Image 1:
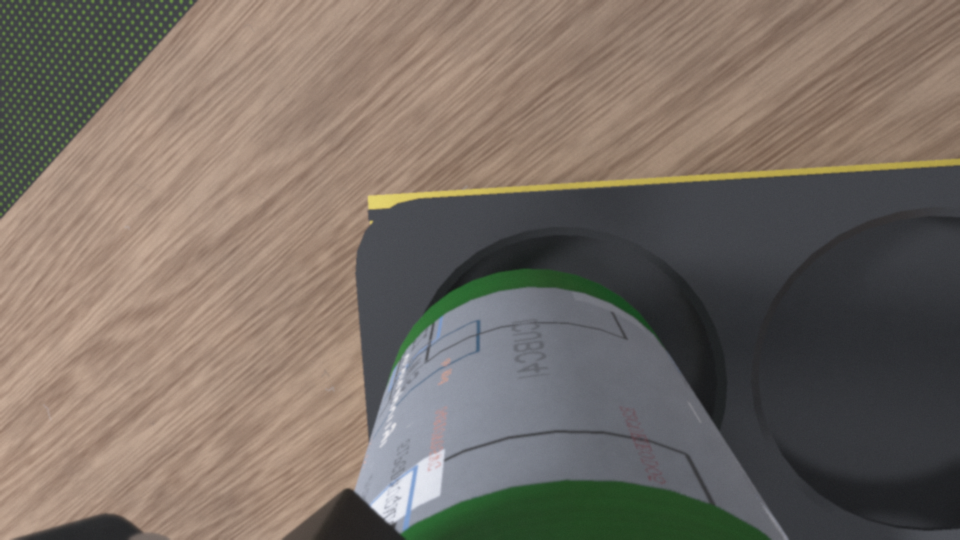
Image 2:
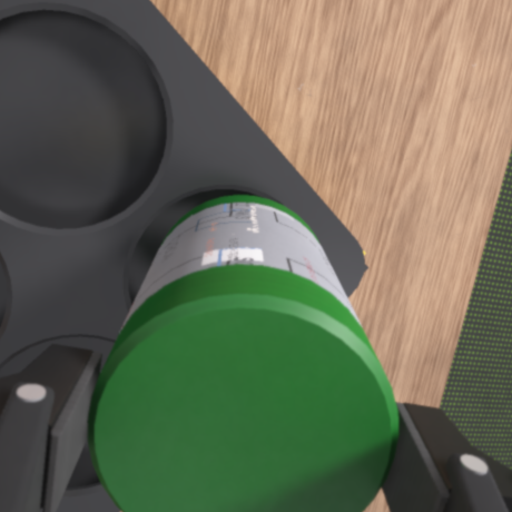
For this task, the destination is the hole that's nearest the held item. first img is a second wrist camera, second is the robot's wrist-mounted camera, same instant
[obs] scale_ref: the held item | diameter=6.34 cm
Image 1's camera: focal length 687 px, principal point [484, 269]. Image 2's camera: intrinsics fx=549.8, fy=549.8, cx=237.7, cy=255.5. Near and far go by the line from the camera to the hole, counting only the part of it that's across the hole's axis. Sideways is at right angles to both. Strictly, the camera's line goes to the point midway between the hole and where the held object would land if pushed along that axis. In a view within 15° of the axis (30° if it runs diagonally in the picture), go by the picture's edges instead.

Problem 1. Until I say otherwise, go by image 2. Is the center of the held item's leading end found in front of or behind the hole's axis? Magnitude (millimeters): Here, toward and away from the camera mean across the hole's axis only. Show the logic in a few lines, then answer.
Image 2: leading end at [240, 278], hole at [221, 280]
Image 1: leading end at [529, 401], hole at [562, 384]
Let g be the gap along the axis, d the offset away from image 2's camera, and s the offset to the right in image 2
s ≈ 6.6 mm
In image 2 it looks 2.9 mm out along the axis: 0.42 g + 0.91 d - 0.03 s = 2.9
In image 1 it looks 5.1 mm out along the axis: 0.28 g - 0.96 d - 0.01 s = 5.1
Solving: g = 11.7 mm, d = -2.0 mm
Answer: in front, 2.0 mm

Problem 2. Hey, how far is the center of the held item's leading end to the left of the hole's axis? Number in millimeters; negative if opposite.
-6.6

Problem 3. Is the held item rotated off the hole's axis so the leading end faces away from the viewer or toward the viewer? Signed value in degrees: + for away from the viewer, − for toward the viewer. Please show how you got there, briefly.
Leading end at [240, 278]
50 mm back along its center line: [241, 337]
If it were straight, that would be at [281, 340]
The difference has a component of 21.2 px toward the viewer
At about 2.99 px/mm, that's 21.2 / 2.99 = 7.1 mm
Its tail end leans asin(7.1 / 50) = 8° that way, so its leading end points away from the viewer
Answer: 8

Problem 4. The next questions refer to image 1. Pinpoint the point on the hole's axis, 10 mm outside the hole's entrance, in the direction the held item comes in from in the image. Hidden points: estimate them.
[560, 396]

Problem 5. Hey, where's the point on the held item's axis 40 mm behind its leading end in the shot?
[544, 510]

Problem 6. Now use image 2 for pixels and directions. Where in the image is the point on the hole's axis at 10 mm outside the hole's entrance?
[227, 289]

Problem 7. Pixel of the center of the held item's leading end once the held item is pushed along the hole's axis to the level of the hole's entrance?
[233, 267]

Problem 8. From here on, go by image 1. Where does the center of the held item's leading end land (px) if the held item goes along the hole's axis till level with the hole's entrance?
[534, 386]
